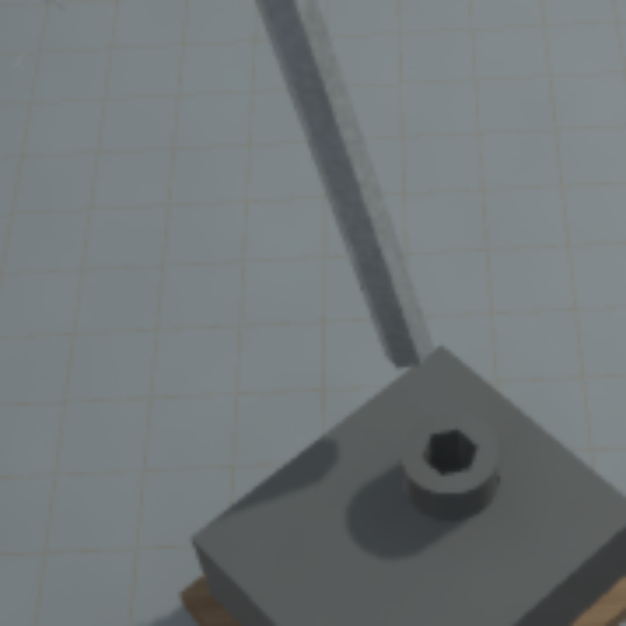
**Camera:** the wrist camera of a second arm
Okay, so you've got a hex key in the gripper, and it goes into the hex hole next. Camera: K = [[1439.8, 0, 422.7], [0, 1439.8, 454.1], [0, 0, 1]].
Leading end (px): [410, 354]
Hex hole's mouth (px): [449, 452]
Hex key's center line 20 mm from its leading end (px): [359, 209]
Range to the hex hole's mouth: 16.0 cm
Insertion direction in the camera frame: [0.04, 0.55, 0.84]
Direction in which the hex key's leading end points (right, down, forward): [0.26, 0.71, 0.65]
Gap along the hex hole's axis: 4 mm

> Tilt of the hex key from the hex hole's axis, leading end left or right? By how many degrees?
12° right

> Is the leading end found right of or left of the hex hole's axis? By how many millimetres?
4 mm left

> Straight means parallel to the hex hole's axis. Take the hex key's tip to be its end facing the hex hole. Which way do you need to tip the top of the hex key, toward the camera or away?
toward

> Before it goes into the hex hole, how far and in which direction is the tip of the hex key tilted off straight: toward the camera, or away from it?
15° toward the camera

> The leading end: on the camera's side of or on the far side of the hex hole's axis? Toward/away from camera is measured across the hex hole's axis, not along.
Far side

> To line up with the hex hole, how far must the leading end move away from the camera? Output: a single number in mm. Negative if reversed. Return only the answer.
-11

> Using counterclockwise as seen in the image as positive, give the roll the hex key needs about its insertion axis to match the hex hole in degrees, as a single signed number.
14

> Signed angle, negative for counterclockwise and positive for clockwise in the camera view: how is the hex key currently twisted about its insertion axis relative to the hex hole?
14°
